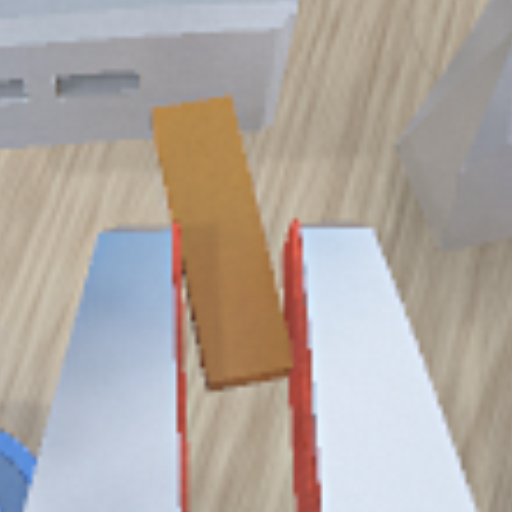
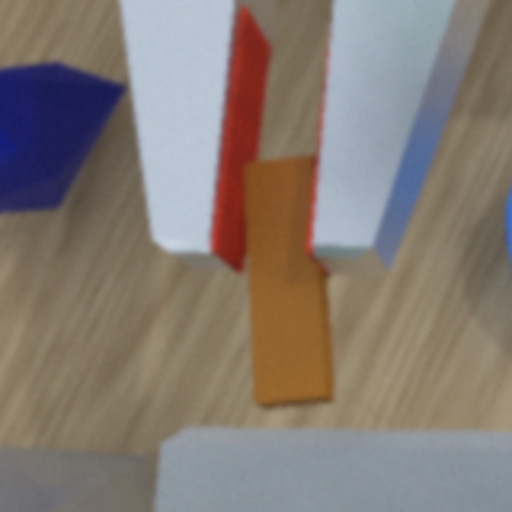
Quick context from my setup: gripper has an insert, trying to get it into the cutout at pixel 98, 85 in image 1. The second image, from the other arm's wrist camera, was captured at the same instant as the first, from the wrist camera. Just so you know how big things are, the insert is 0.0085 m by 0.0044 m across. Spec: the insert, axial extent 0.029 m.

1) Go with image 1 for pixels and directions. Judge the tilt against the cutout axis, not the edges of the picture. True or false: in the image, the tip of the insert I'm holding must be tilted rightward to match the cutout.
True
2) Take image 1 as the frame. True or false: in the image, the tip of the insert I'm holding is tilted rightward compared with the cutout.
False
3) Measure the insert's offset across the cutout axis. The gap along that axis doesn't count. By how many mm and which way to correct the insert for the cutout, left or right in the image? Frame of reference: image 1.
9.6 mm left
